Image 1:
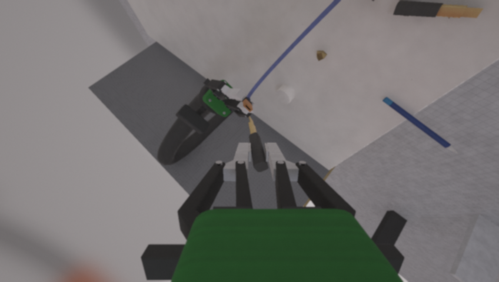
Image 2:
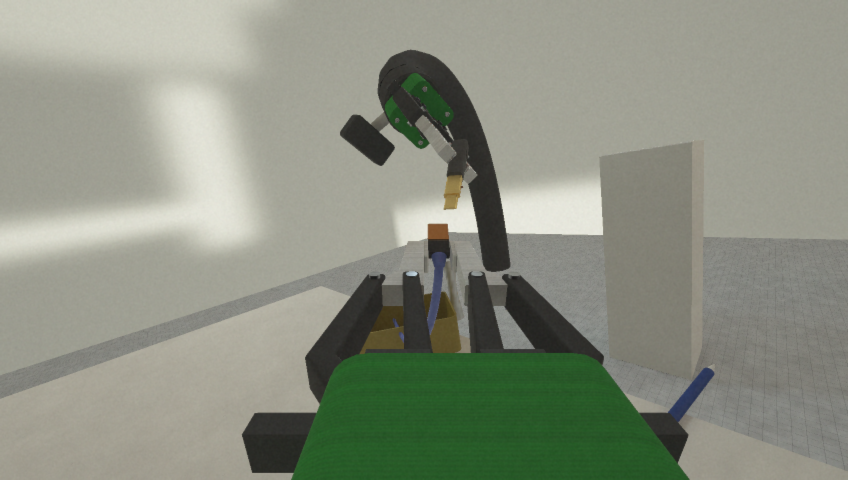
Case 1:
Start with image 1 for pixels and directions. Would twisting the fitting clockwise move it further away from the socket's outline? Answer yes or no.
Yes
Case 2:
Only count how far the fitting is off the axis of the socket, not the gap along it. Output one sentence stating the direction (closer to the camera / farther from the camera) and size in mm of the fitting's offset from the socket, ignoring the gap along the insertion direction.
The fitting is 8.5 mm farther from the camera.
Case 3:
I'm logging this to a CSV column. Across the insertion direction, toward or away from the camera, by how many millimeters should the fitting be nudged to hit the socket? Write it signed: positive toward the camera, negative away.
8.5
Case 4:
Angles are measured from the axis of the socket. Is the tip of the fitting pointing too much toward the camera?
Yes
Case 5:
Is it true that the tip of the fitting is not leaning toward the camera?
No
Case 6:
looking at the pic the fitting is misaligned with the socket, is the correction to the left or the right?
to the left
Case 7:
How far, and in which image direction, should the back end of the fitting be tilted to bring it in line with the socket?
4° to the left
